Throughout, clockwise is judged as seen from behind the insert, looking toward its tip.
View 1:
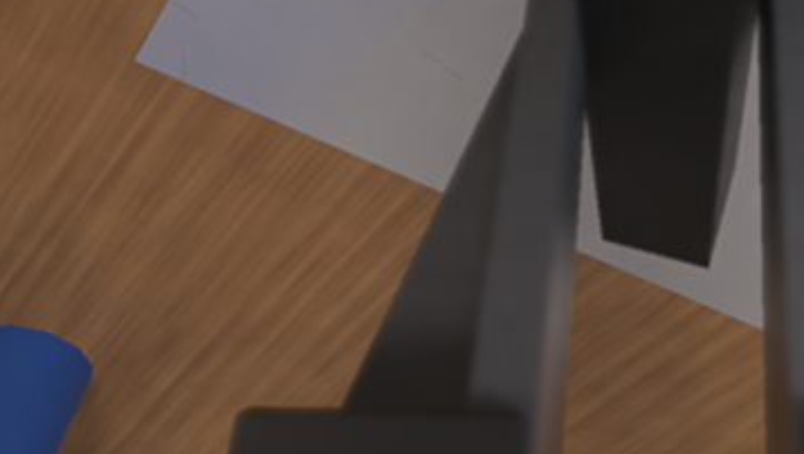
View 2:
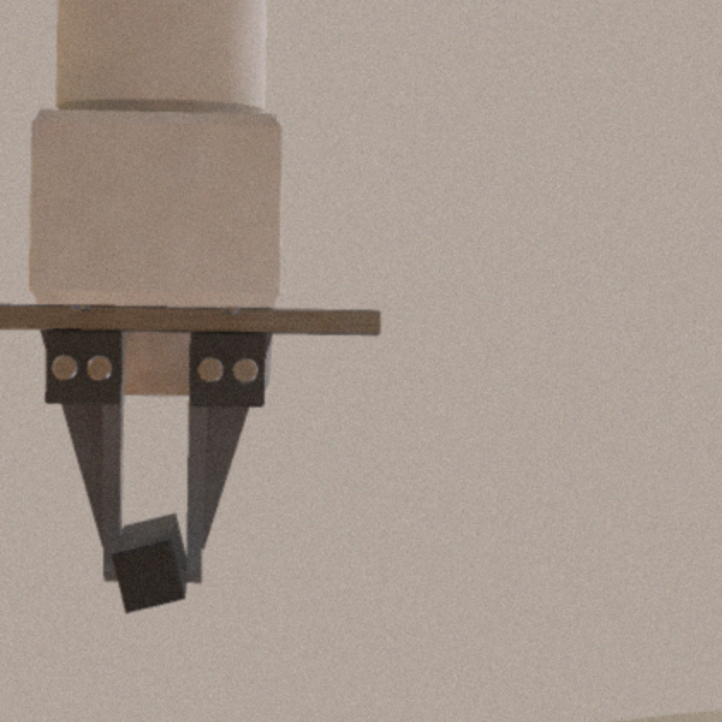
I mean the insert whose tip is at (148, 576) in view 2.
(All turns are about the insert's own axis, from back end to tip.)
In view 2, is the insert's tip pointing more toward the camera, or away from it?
toward

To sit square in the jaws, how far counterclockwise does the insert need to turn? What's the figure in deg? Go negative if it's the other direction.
14

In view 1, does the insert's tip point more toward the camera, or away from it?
away
